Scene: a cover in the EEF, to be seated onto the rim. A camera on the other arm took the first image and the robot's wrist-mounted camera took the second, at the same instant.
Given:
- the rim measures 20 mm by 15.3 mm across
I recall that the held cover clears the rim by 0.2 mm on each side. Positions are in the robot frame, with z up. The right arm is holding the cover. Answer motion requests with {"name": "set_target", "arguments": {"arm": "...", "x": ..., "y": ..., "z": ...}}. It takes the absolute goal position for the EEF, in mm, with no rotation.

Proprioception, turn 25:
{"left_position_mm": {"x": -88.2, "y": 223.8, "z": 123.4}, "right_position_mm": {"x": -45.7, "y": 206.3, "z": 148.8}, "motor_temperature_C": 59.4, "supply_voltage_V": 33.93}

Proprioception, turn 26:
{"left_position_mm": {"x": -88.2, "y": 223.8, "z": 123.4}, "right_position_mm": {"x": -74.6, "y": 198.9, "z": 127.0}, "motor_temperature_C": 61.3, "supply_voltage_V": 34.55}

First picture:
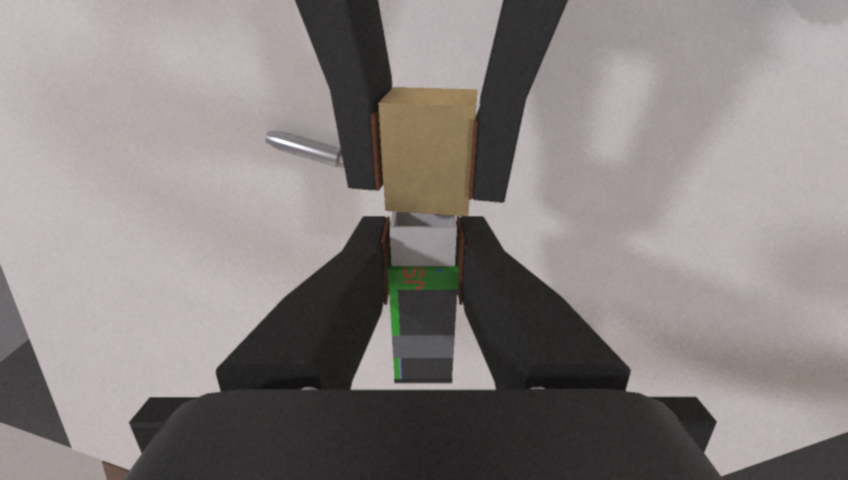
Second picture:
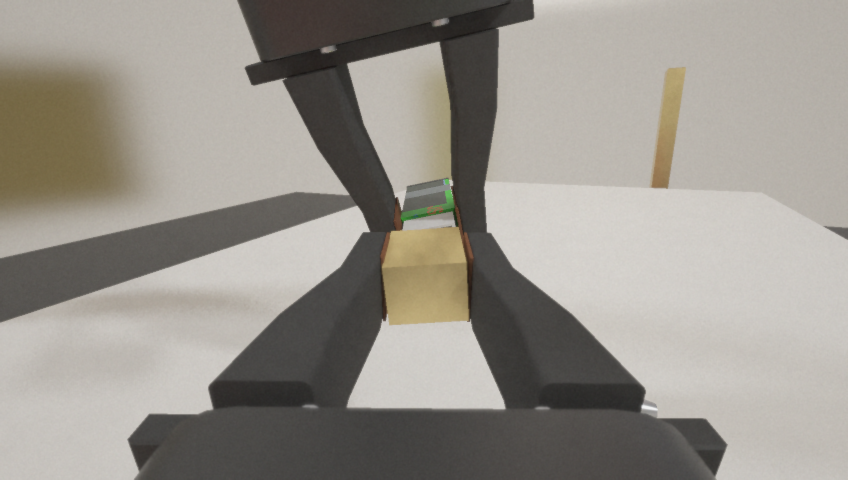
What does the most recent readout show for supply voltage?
34.55 V

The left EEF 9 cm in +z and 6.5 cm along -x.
{"name": "set_target", "arguments": {"arm": "left", "x": -153.2, "y": 223.8, "z": 213.4}}
